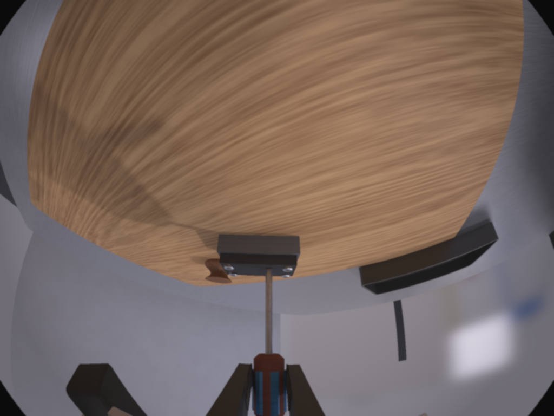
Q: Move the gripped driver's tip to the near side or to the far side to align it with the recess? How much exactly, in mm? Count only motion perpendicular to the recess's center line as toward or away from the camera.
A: Hard to tell from this view: somewhere between 5.0 mm to the near side and 5.0 mm to the far side. A closer look or another angle would help.

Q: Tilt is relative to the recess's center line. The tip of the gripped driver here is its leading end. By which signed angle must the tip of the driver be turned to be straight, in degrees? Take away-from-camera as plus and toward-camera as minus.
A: -3.0°

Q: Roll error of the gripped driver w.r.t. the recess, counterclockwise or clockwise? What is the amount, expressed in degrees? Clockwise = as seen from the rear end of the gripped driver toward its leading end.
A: Hard to tell from this view: probably between 38.0 degrees clockwise and 31.0 degrees counterclockwise. I'd look again from closer, or from another side.
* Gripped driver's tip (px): (268, 268)
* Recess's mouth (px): (269, 268)
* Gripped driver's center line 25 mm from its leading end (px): (268, 306)
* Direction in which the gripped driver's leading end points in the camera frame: [-0.01, -0.80, 0.59]

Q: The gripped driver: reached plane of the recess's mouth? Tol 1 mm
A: Yes
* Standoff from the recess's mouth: 0.2 mm
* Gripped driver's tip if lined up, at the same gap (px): (269, 268)
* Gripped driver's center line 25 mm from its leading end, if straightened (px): (268, 307)
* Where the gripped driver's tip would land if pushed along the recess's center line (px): (268, 268)
